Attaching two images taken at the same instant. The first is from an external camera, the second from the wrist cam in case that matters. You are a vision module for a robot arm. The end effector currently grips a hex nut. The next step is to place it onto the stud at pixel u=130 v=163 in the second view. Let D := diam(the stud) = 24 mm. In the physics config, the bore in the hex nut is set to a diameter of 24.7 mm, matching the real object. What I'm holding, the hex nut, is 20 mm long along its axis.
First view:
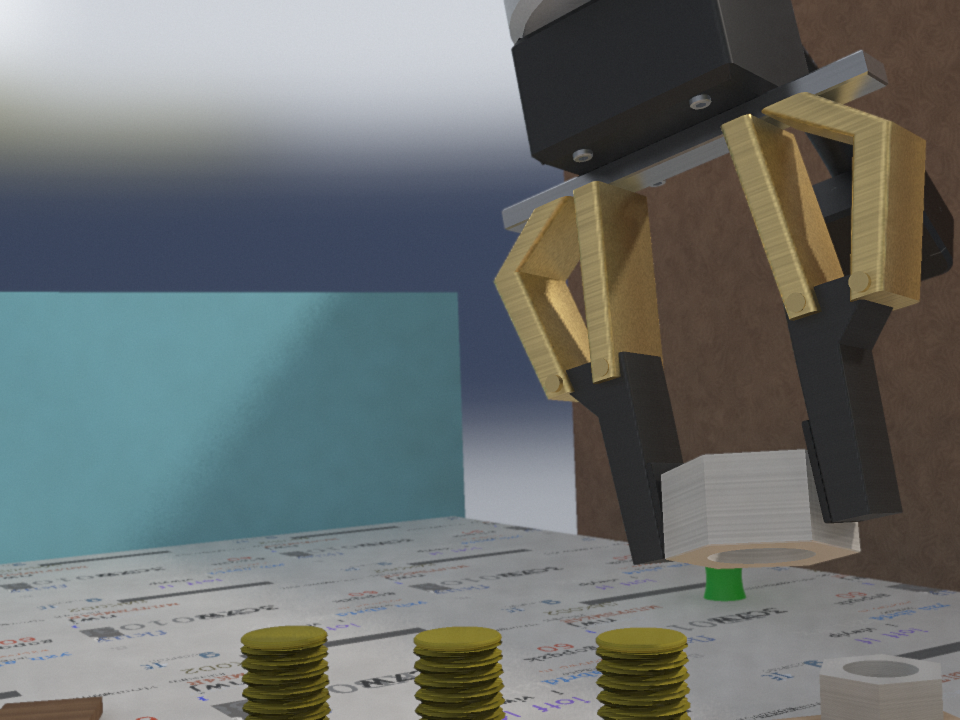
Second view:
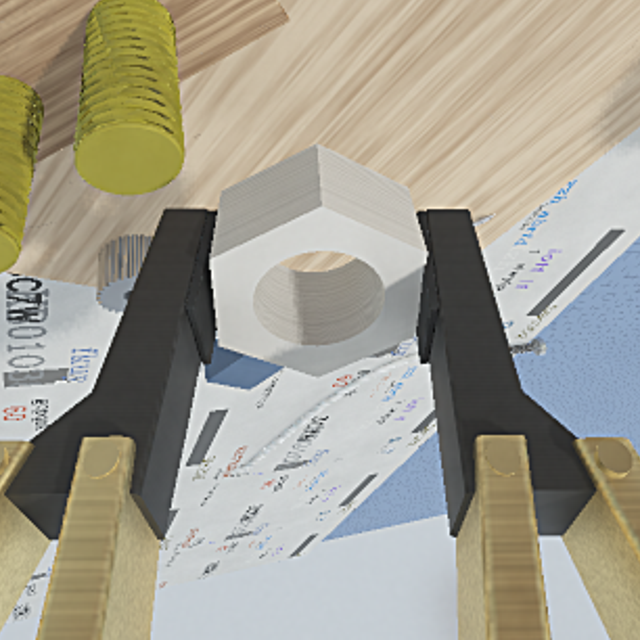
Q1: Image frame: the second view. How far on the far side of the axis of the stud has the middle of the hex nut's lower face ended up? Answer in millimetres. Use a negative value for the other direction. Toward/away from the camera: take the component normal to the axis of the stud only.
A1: 4

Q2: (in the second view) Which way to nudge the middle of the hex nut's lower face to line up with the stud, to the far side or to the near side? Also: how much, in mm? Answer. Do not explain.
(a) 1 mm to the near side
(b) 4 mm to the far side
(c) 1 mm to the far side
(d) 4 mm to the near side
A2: d

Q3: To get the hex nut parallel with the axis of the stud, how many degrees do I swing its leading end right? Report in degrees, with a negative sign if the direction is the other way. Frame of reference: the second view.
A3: -10

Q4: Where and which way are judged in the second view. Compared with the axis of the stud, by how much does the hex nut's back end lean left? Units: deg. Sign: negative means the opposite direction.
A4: 10

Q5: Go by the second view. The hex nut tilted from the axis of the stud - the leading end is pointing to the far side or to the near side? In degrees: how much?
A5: 14° to the far side

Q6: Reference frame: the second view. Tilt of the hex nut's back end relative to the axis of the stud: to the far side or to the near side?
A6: near side
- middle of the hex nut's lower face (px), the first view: (761, 556)
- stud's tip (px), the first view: (641, 636)
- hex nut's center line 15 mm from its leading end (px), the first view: (756, 492)
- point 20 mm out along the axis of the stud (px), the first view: (638, 556)
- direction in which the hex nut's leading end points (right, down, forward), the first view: [0.01, 0.96, -0.29]
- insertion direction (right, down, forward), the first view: [0.04, 1.00, -0.01]
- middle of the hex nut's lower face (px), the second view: (315, 230)
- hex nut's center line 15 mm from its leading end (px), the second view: (318, 280)
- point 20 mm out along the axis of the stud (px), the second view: (129, 234)
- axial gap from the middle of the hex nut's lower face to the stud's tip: 23 mm
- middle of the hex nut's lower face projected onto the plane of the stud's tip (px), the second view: (295, 154)
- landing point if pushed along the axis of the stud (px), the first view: (765, 656)
